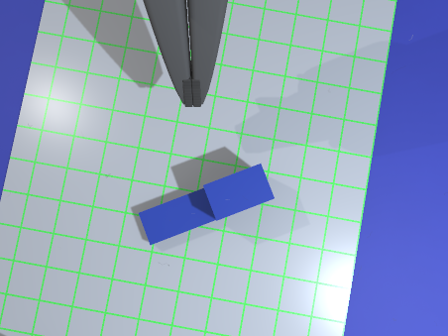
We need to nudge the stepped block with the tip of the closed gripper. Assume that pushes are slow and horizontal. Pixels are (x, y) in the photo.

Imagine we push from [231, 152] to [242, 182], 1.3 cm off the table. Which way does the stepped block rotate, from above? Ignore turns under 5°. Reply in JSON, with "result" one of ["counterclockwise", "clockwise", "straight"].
{"result": "clockwise"}
